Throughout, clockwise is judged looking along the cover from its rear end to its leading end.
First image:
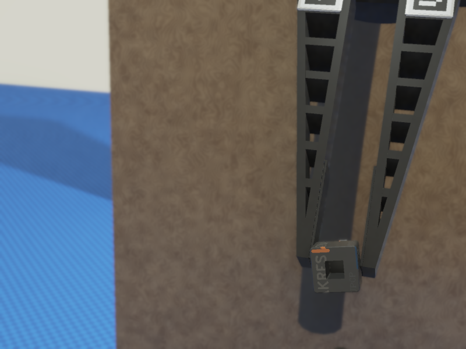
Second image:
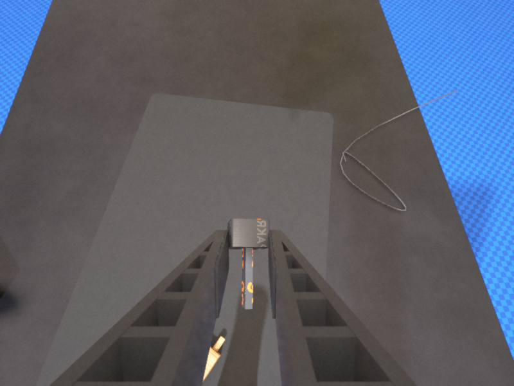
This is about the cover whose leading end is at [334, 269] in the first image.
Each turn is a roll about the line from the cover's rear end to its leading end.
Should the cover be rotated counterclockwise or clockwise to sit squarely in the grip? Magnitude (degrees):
counterclockwise, 11 deg
